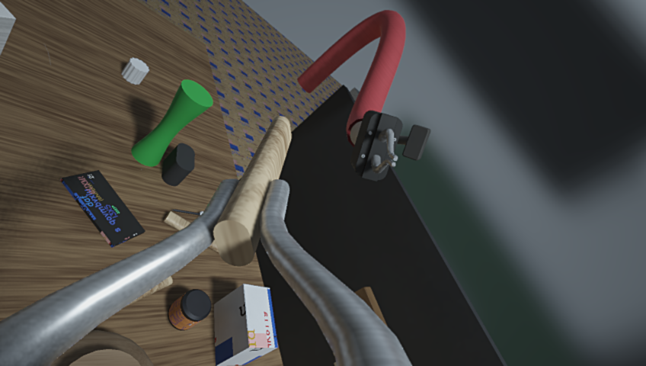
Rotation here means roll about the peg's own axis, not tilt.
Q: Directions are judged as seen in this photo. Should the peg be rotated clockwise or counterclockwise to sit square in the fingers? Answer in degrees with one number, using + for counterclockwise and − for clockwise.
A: -5
